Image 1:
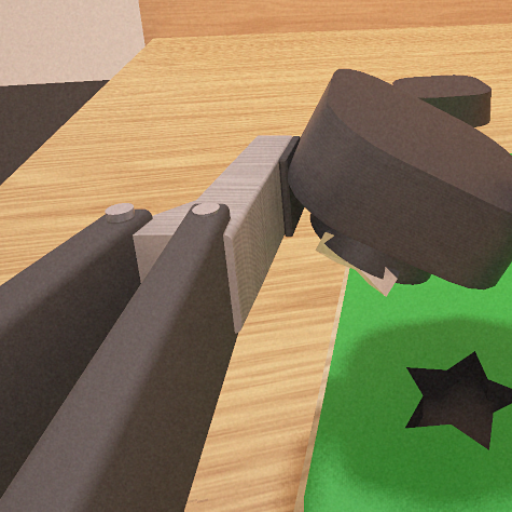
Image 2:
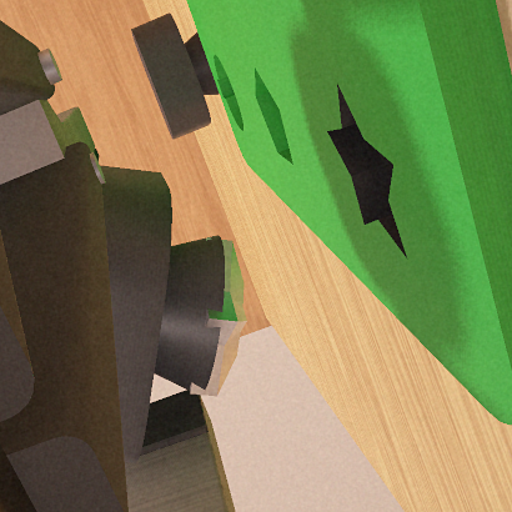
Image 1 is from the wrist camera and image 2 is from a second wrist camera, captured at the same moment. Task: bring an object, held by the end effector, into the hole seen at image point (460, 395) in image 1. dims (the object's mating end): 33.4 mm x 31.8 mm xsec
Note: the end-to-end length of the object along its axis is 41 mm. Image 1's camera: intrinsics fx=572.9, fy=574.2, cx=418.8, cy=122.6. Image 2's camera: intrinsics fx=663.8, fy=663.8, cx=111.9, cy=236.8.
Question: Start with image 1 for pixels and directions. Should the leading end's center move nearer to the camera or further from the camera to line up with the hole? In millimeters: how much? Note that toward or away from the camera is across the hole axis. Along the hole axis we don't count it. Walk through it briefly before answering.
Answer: Image 1: leading end at [360, 262], hole at [460, 395]
Image 2: leading end at [237, 318], hole at [364, 172]
Let g be the gap along the axis, d the offset away from image 1's camera, and s the offset to the right in image 1
s ≈ -26.2 mm
In image 1 it looks 30.7 mm out along the axis: 0.73 g + 0.68 d + 0.07 s = 30.7
In image 2 it looks 35.7 mm out along the axis: 0.97 g + 0.24 d - 0.08 s = 35.7
Solving: g = 31.1 mm, d = 14.5 mm
So: 14.5 mm nearer
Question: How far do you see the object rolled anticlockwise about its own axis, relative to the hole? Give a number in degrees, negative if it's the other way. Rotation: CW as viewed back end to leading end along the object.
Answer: 4
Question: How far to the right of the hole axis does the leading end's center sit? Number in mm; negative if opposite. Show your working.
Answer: Leading end at [360, 262], hole at [460, 395]
Gap along the axis ≈ 31.1 mm
Pushed straight in, it lands at [364, 357]
Its miss has a component of 95.6 px to the left
Scale that way ≈ 3.65 px/mm
Offset = 95.6 / 3.65 = 26.2 mm
So: -26.2
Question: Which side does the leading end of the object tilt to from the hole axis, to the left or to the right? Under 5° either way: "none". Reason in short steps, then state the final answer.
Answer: Leading end at [360, 262]
30 mm back along its center line: [414, 171]
If it were straight, that would be at [356, 157]
The difference has a component of 57.7 px to the right
At about 3.94 px/mm, that's 57.7 / 3.94 = 14.6 mm
Its back end leans asin(14.6 / 30) = 29° that way, so its leading end points to the left
So: left
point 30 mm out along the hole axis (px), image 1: [462, 297]
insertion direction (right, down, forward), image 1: [0.00, 0.95, 0.31]
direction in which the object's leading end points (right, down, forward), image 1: [-0.49, 0.83, 0.26]
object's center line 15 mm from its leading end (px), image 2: [171, 311]
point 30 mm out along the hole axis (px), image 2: [212, 231]
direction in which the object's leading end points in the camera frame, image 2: [0.99, 0.11, 0.04]
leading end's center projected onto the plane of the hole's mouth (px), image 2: [372, 268]
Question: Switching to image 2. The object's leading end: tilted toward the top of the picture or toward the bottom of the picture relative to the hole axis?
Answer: down
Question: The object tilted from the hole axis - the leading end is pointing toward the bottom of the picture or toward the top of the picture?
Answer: down
